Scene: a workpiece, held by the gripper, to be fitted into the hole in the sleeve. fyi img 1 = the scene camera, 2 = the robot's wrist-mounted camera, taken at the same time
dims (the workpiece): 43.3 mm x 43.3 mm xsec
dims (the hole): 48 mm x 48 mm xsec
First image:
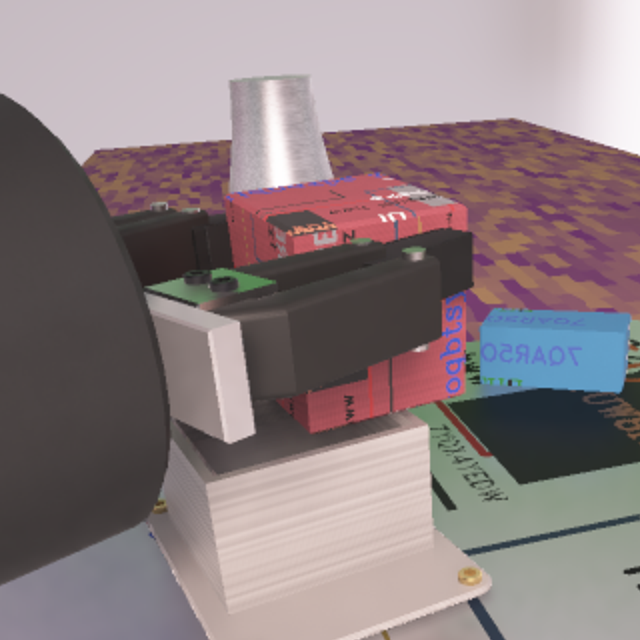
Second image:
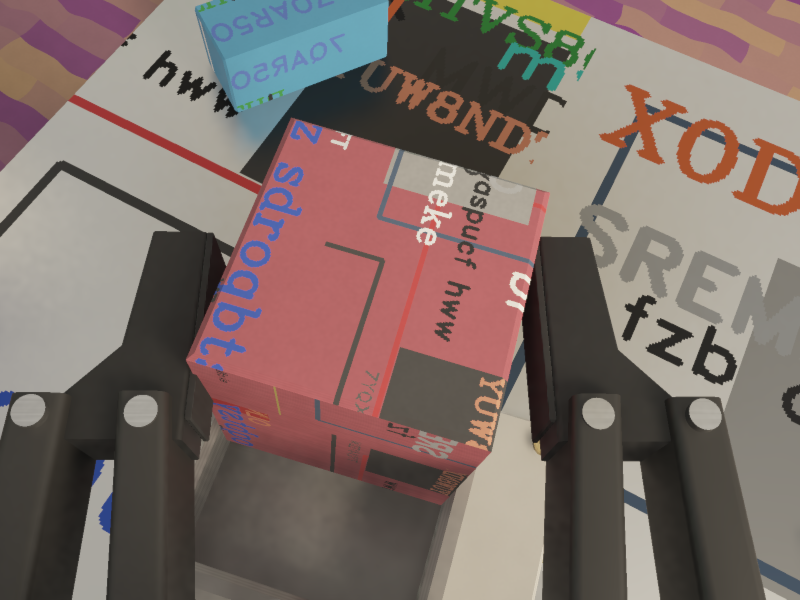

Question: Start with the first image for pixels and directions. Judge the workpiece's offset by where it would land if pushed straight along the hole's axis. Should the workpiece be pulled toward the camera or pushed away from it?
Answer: pulled
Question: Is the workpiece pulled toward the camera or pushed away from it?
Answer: pushed
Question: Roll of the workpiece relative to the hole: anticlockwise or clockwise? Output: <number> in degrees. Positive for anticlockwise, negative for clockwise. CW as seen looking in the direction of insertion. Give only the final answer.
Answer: 1
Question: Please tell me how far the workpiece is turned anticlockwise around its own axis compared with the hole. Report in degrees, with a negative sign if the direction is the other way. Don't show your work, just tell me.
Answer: 1
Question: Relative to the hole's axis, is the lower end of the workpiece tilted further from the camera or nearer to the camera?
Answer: Further
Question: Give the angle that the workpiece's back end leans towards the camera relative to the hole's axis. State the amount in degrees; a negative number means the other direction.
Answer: 3
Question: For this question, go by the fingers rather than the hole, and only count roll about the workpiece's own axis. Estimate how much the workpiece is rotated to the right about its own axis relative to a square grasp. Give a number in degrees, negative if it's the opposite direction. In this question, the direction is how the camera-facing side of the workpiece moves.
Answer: -16
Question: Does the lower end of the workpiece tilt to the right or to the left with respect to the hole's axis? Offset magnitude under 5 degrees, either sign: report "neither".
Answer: neither
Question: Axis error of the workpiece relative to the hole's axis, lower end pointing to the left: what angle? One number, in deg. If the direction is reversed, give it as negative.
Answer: 1
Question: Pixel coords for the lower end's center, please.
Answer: (352, 384)
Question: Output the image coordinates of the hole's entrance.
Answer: (280, 413)
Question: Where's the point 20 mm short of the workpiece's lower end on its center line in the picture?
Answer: (347, 312)
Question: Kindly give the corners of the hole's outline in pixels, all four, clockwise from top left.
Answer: (165, 404), (328, 367), (405, 422), (218, 471)
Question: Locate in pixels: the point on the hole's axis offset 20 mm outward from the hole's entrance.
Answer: (270, 339)
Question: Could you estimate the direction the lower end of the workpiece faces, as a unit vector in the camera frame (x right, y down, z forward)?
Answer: [0.02, 0.86, 0.51]
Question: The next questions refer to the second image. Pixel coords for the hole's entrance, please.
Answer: (328, 468)
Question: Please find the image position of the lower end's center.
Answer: (365, 372)
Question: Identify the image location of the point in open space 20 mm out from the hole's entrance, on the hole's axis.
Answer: (322, 443)
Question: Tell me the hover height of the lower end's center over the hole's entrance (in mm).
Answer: 3.5 mm
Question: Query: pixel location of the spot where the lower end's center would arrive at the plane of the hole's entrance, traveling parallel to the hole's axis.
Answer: (365, 377)
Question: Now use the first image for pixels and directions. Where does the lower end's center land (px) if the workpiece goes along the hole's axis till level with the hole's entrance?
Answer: (353, 397)
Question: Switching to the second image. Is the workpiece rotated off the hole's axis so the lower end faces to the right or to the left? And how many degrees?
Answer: Left, 3 degrees
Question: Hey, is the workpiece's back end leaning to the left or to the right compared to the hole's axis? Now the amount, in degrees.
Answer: Right, 3 degrees
